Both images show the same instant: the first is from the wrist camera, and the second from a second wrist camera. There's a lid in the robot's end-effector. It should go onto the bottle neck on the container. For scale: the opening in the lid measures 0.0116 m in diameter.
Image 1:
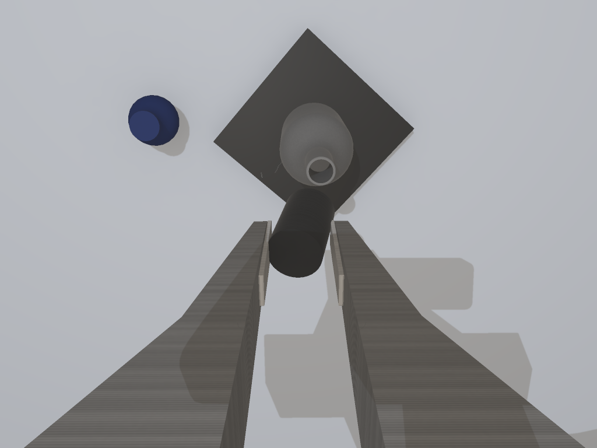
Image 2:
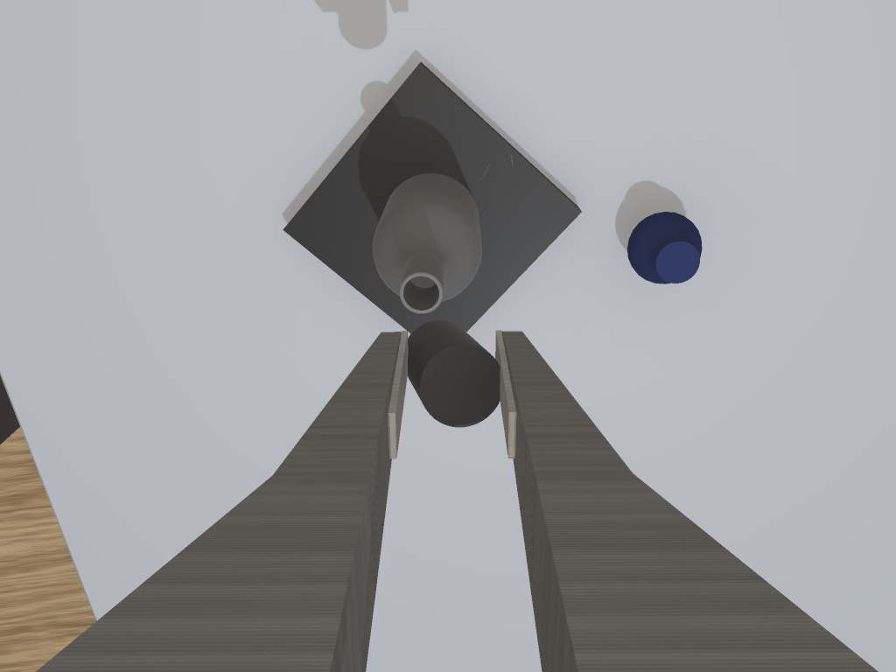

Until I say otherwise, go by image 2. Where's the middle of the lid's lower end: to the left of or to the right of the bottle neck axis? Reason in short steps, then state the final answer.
Leading end at [438, 356], bottle neck at [421, 293]
Gap along the axis ≈ 42.7 mm
Pushed straight on, it lands at [442, 288]
Its miss has a component of 20.5 px right
Scale that way ≈ 4.02 px/mm
Offset = 20.5 / 4.02 = 5.1 mm
So: right
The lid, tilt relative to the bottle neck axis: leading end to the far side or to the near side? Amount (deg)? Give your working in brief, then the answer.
Leading end at [438, 356]
20 mm back along its center line: [458, 381]
If it were straight, that would be at [435, 401]
The difference has a component of 20.8 px to the near side
At about 5.22 px/mm, that's 20.8 / 5.22 = 4.0 mm
Its back end leans asin(4.0 / 20) = 12° that way, so its leading end points to the far side
So: 12 degrees to the far side
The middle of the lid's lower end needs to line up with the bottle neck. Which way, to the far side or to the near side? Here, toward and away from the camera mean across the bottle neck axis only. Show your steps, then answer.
Image 2: leading end at [438, 356], bottle neck at [421, 293]
Image 1: leading end at [310, 210], bottle neck at [321, 171]
Let g be the gap along the axis, d the offset away from image 2's camera, and s the offset to the right in image 2
s ≈ 5.1 mm
In image 2 it looks 11.8 mm out along the axis: 0.32 g + 0.95 d - 0.04 s = 11.8
In image 1 it looks 10.4 mm out along the axis: 0.24 g - 0.92 d - 0.3 s = 10.4
Solving: g = 42.8 mm, d = -1.8 mm
So: far side
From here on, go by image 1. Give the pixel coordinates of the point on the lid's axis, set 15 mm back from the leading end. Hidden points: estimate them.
[300, 236]
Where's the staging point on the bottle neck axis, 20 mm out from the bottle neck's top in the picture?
[323, 185]
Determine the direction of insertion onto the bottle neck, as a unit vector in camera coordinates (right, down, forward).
[-0.01, -0.32, 0.95]
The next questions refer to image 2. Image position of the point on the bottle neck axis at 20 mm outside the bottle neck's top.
[417, 321]
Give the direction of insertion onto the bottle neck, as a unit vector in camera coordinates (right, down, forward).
[0.01, -0.36, 0.93]
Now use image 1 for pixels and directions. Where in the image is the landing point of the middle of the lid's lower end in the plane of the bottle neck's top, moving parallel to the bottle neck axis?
[306, 174]
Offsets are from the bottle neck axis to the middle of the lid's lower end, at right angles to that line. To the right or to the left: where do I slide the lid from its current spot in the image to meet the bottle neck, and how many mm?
To the right, 5.3 mm
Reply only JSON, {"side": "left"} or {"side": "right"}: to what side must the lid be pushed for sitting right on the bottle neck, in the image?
{"side": "right"}
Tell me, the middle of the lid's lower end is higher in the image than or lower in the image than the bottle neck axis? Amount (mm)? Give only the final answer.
1.3 mm lower
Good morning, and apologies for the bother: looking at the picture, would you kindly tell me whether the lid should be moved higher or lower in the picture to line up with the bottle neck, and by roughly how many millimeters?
Higher, by 1.3 mm
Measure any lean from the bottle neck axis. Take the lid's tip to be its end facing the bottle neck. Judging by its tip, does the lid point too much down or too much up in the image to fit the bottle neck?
up
